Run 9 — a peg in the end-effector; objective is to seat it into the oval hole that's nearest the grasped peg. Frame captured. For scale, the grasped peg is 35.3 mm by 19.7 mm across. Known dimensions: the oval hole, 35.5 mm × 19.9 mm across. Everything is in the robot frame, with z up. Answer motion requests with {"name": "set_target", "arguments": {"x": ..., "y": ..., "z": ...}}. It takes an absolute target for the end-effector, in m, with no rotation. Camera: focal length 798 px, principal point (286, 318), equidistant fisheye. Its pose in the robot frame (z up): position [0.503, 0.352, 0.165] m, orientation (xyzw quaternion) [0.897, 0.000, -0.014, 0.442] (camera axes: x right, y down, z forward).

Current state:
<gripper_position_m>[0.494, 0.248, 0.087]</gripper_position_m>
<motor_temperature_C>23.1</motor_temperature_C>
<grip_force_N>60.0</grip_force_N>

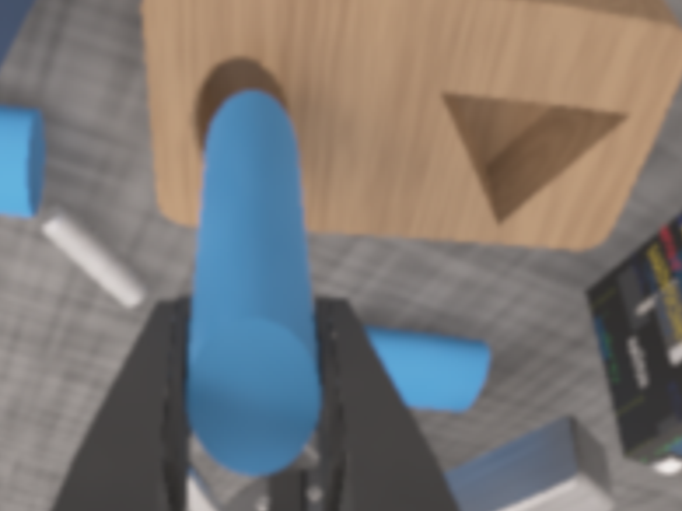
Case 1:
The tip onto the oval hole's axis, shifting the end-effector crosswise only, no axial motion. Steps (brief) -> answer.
Now at [0.494, 0.248, 0.087]
Move by [-0.003, 0.000, 0.000]
x: 0.494 - 0.003 = 0.491
y: 0.248 + 0.000 = 0.248
z: 0.087 + 0.000 = 0.087
Answer: {"name": "set_target", "arguments": {"x": 0.491, "y": 0.248, "z": 0.087}}
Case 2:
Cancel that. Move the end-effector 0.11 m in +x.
{"name": "set_target", "arguments": {"x": 0.604, "y": 0.248, "z": 0.087}}
